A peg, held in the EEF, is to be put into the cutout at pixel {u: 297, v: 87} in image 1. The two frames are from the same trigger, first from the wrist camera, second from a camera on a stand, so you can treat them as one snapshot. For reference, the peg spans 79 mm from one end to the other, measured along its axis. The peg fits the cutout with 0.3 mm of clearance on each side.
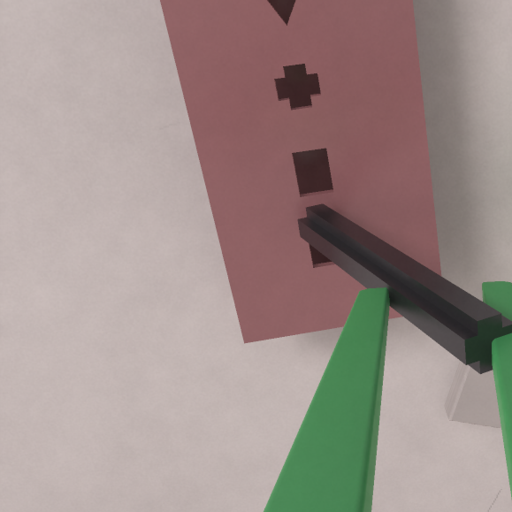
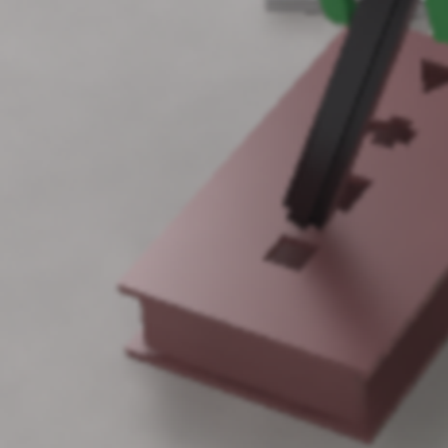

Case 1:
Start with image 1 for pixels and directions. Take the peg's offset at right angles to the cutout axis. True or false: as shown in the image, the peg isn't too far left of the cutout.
True
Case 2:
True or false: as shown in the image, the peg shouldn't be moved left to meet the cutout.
False
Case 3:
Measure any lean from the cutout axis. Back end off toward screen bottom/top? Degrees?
Toward screen top, 4°
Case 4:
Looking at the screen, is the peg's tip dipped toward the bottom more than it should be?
Yes
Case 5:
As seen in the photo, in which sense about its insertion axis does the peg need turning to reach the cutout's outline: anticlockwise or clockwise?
anticlockwise
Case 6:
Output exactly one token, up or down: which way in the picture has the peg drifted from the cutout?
down
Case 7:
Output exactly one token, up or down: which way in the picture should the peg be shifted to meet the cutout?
up
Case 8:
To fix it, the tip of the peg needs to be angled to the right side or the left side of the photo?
It needs to be angled to the right side.
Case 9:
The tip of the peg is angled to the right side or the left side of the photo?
It is angled to the left side.
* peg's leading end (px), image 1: (316, 223)
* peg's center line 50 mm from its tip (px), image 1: (408, 286)
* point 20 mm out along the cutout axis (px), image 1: (298, 103)
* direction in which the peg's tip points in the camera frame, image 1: [-0.47, -0.31, 0.82]
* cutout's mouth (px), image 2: (391, 131)
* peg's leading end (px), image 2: (306, 211)
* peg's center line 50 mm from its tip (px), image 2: (375, 36)
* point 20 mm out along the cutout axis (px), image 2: (388, 53)
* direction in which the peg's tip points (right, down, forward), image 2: [-0.21, 0.67, 0.71]
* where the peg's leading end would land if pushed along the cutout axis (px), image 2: (307, 224)
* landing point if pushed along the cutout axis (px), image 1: (316, 219)
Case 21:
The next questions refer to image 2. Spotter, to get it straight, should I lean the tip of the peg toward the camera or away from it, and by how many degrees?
Toward the camera, 9°
